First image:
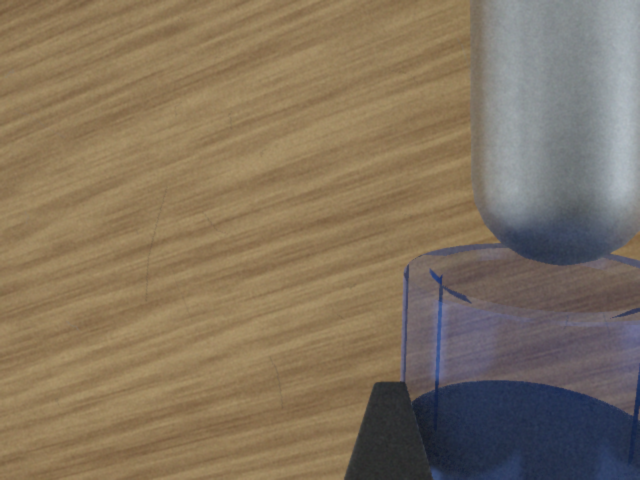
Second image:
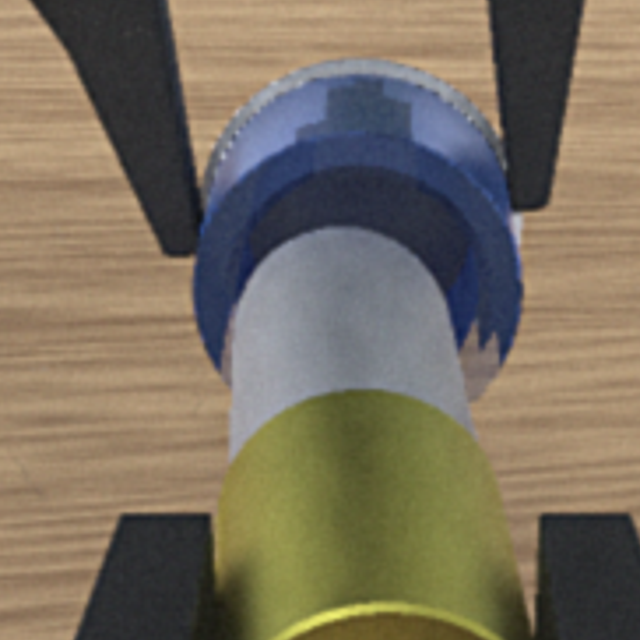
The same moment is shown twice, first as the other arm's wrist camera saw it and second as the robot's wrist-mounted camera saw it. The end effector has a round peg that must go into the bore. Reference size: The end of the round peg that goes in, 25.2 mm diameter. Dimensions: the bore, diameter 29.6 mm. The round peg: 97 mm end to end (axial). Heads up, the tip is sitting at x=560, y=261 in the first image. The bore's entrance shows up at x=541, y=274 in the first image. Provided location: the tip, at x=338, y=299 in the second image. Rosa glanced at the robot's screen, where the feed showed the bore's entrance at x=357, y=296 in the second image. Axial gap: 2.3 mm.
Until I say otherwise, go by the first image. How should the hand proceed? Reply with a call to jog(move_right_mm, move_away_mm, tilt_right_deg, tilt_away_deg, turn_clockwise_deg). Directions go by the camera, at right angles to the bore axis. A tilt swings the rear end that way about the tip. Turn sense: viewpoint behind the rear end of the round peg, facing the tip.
jog(-2.4, 0.0, 3, 0, 0)
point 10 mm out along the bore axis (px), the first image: x=547, y=208
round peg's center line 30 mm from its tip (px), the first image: x=565, y=46
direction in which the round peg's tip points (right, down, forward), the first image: [0.05, 0.98, 0.21]
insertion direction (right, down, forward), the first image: [0.00, 0.97, 0.23]
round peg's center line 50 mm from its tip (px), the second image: x=356, y=486
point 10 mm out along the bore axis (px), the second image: x=356, y=326
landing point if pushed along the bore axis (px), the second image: x=338, y=292
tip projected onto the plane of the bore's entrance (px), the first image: x=558, y=276
